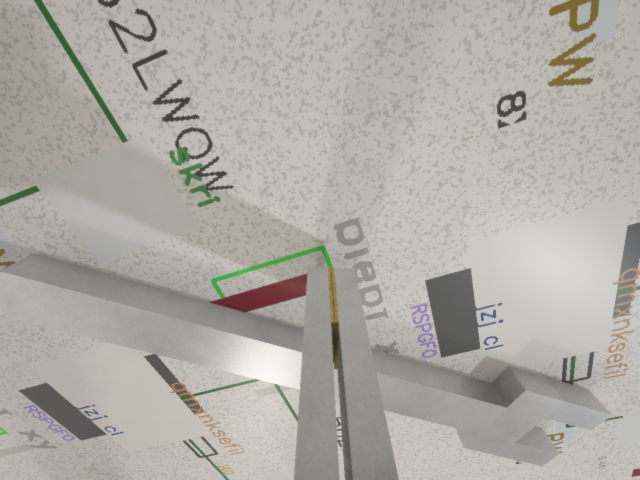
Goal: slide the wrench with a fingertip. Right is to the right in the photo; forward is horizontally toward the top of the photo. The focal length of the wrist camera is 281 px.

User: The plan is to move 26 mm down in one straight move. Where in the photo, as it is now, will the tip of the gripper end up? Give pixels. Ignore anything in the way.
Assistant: (328, 255)

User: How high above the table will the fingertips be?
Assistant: -17 mm

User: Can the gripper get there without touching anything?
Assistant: No

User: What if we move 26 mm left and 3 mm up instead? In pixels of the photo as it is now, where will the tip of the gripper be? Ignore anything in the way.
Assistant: (263, 292)

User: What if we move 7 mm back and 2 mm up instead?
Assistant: (330, 305)
